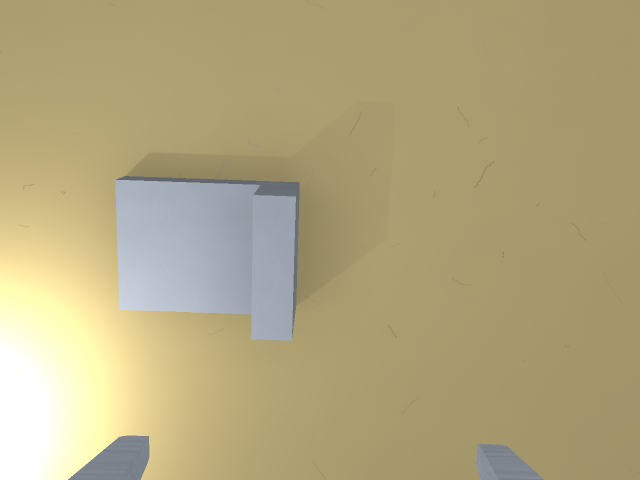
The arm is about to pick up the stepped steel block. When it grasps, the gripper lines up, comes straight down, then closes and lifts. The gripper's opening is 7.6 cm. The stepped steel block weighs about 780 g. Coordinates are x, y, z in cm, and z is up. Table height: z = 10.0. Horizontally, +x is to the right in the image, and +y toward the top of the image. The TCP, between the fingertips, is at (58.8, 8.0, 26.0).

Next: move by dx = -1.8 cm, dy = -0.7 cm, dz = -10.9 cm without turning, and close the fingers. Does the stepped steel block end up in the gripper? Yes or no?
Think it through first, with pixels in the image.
Open fingertips: (177, 318) and (366, 323)
Their height above the table: 5.0 cm
Way in: clear.
Between the pads: nothing. They close 0.5 cm short of it.
Answer: No

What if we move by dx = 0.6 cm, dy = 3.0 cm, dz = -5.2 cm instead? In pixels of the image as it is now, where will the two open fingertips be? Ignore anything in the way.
(208, 263) and (460, 269)

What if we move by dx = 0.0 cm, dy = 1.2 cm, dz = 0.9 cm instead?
(135, 418) and (489, 427)
